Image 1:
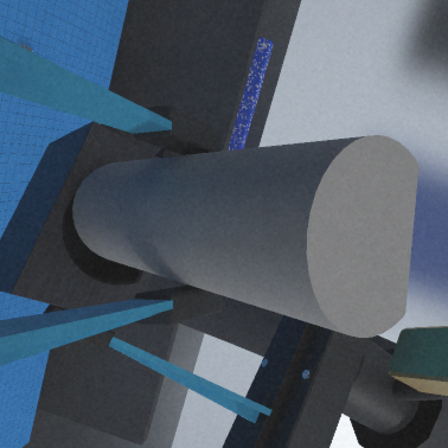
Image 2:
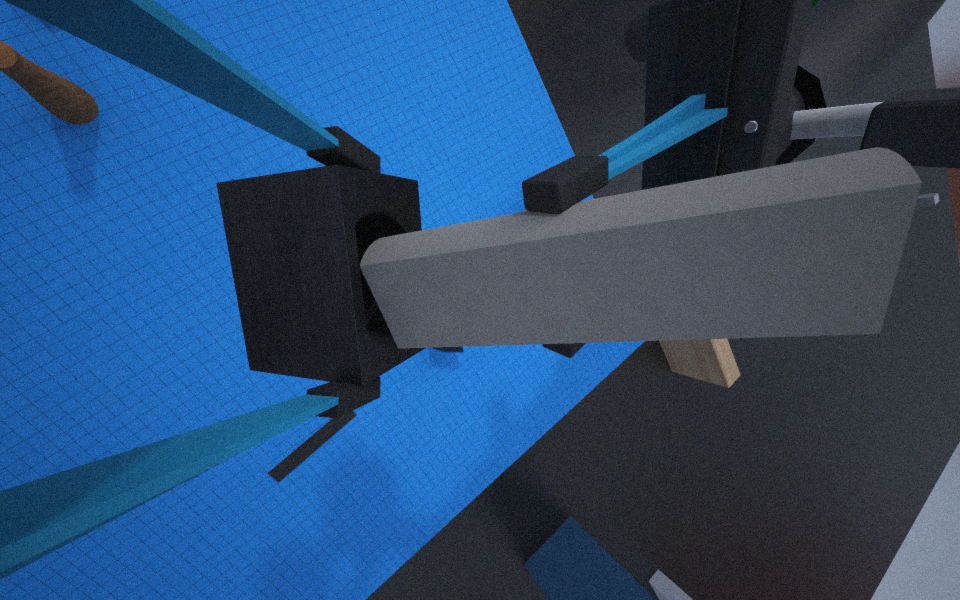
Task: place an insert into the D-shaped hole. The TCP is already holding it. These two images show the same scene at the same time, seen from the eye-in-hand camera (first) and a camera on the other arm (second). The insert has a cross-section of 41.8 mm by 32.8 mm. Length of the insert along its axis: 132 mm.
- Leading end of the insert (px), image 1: (129, 212)
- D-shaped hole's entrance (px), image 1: (124, 230)
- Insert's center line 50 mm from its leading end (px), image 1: (187, 218)
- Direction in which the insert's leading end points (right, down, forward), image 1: [-0.72, -0.08, 0.68]
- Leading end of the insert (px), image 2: (396, 292)
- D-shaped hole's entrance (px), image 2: (386, 274)
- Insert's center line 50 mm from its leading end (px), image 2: (525, 279)
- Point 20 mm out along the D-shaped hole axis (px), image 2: (434, 274)
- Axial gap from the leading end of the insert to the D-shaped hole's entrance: 2.4 mm
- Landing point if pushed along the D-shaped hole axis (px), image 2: (391, 292)
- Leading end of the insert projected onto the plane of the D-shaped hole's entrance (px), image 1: (126, 212)
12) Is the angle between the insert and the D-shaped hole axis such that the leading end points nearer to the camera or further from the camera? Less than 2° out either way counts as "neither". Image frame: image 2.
neither
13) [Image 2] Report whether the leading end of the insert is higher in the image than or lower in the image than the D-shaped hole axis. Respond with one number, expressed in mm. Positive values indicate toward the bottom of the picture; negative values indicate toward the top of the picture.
6.7
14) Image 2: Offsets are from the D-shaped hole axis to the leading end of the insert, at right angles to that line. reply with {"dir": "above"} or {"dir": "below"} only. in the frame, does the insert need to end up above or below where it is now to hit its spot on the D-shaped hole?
{"dir": "above"}
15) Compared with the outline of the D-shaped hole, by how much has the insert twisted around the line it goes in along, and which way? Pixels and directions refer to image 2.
Anticlockwise, 20.2°.
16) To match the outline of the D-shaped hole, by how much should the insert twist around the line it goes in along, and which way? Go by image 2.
Clockwise, 20.2°.
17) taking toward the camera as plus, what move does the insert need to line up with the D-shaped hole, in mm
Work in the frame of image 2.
+3.0 mm
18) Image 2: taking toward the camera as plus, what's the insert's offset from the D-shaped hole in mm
-3.0 mm
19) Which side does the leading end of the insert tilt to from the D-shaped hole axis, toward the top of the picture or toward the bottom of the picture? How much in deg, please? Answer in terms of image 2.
Down, 6.0°
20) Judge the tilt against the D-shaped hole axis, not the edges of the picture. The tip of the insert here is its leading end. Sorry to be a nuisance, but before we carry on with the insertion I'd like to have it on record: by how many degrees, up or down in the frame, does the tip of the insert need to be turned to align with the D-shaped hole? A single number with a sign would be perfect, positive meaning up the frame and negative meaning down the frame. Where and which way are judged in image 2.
+6.0°
